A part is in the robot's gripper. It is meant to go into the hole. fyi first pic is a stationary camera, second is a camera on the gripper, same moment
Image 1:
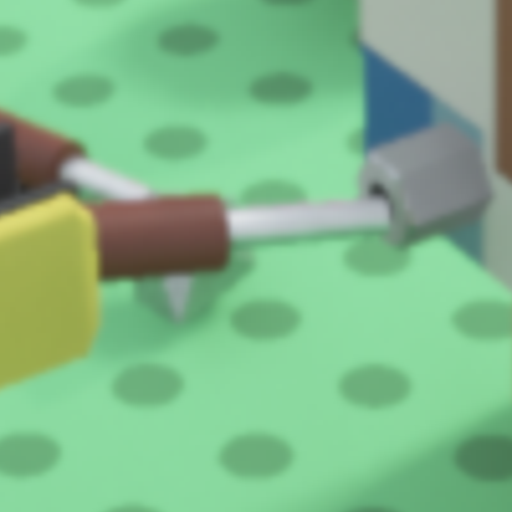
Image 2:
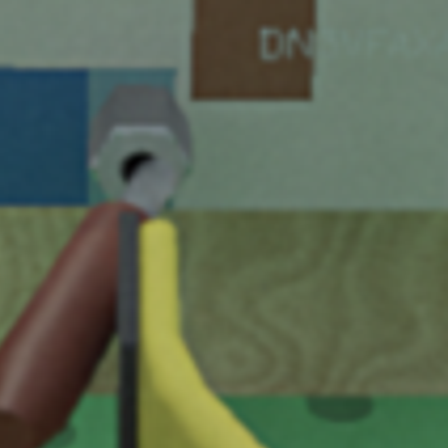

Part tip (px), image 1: (387, 215)
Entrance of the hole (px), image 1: (382, 202)
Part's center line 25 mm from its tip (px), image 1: (149, 238)
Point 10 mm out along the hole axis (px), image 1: (297, 234)
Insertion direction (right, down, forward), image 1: [0.87, -0.30, 0.39]
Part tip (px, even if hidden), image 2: (157, 175)
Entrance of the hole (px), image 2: (141, 169)
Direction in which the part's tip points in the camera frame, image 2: [0.22, -0.24, 0.95]
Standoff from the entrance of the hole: 1 mm
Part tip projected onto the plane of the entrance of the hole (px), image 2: (157, 173)
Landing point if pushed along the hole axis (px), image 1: (391, 213)

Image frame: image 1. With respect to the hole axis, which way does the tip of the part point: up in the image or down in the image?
Down

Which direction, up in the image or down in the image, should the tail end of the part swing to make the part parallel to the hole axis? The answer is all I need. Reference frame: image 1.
Down

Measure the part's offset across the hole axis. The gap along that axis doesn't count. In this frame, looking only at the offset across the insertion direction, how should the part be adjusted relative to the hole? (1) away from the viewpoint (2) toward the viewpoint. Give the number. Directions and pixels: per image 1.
1

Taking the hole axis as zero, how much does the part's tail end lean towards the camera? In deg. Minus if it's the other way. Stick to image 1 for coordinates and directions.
-4.3

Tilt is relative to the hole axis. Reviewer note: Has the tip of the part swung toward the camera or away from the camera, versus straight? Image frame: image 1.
The tip has swung 4.3° toward the camera.

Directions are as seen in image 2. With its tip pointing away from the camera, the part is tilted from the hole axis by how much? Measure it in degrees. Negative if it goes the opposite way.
9.0
